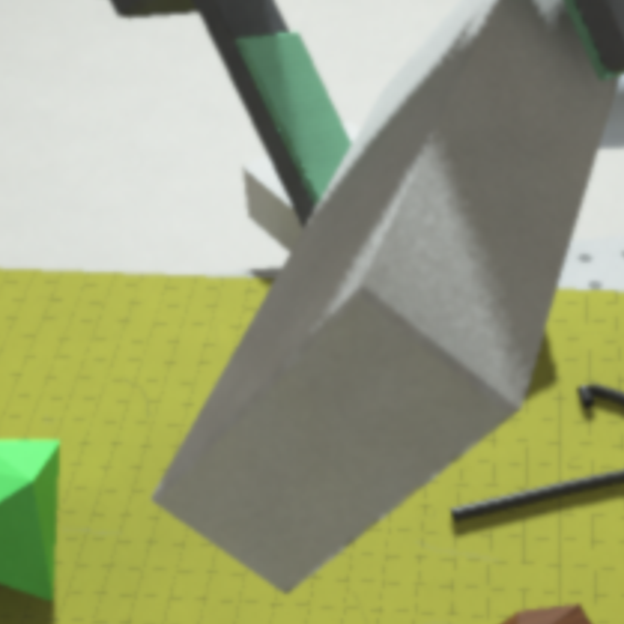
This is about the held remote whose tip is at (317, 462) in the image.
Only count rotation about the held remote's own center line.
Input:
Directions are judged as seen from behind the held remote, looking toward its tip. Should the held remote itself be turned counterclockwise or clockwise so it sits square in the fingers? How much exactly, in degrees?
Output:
17° counterclockwise
